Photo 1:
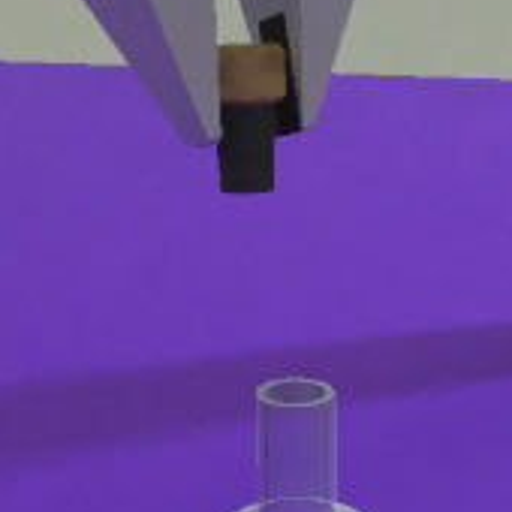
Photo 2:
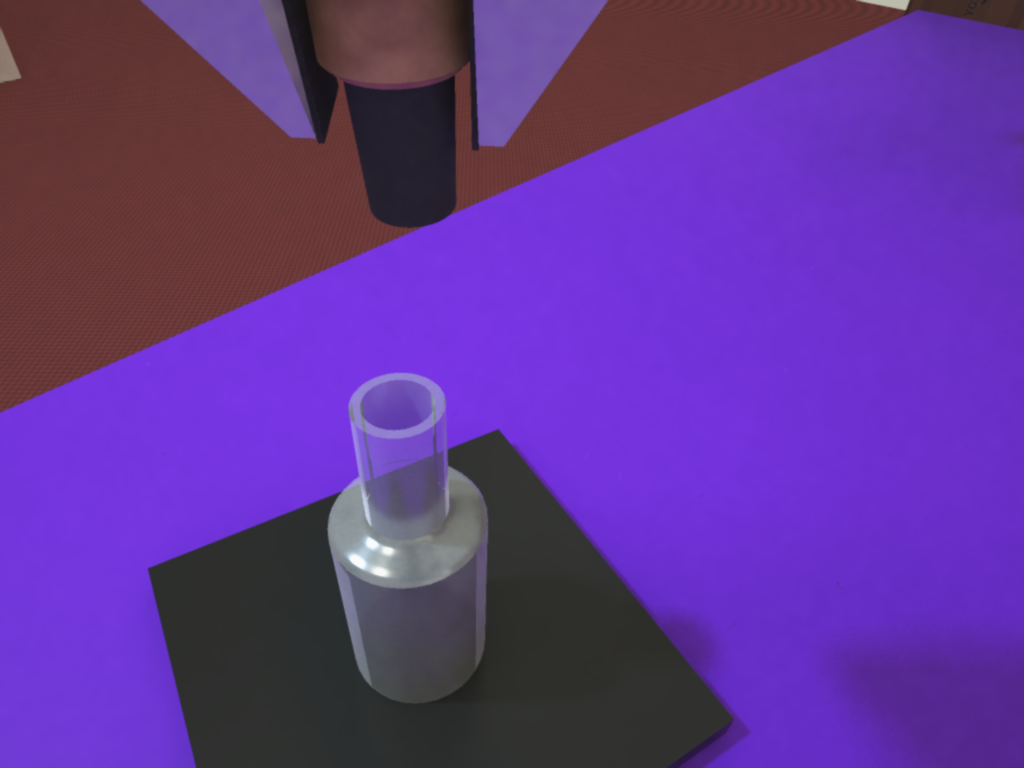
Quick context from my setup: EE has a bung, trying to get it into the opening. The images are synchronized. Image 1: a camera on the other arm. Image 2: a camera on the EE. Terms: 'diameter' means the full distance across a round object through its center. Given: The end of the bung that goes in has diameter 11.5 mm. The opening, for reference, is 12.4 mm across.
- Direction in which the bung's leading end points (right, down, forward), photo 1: [0.03, 0.95, 0.32]
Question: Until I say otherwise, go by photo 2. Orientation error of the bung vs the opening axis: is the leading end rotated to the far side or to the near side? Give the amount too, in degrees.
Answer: Far side, 5°
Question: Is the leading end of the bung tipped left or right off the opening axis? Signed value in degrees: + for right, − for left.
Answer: 3
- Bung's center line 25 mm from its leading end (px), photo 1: (241, 56)
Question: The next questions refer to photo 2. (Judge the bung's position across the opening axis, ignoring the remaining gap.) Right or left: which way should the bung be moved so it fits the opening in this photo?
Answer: left
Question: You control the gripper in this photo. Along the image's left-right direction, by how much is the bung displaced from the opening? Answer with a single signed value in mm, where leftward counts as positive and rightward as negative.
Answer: -4.4 mm
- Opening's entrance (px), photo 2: (397, 404)
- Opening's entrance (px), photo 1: (295, 392)
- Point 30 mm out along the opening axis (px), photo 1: (293, 247)
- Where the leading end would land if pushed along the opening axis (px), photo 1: (252, 386)
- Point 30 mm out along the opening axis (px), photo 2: (382, 246)
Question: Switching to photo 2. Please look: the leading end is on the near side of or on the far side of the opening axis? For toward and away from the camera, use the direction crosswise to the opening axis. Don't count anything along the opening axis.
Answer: Near side
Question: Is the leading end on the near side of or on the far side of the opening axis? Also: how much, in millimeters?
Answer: Near side, 8.4 mm
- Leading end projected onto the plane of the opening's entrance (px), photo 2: (427, 437)
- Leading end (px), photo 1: (247, 189)
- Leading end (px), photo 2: (413, 203)
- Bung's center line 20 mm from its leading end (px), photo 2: (394, 27)
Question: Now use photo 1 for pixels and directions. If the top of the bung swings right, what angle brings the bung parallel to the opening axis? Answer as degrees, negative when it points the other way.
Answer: 1
